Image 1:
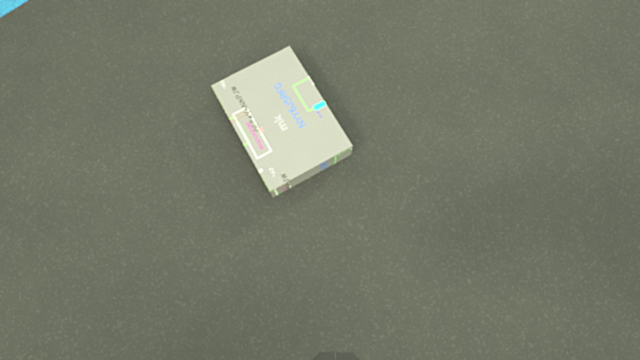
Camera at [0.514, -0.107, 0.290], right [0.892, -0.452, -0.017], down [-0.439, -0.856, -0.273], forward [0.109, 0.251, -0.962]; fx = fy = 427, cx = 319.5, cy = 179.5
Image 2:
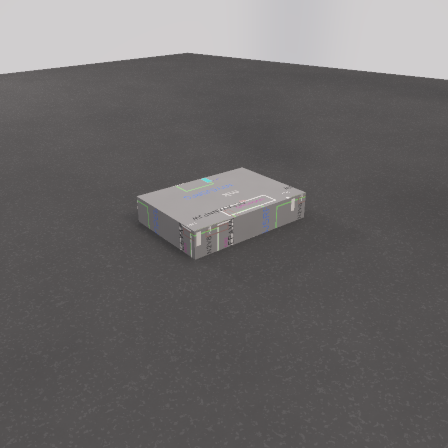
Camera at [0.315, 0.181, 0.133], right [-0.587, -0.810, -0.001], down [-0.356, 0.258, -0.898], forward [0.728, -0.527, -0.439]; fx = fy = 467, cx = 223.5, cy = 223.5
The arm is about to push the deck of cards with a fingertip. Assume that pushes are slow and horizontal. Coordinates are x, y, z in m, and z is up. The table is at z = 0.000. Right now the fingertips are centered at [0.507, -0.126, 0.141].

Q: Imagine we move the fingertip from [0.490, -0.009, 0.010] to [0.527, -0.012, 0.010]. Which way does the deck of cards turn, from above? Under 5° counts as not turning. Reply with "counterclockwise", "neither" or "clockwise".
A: counterclockwise
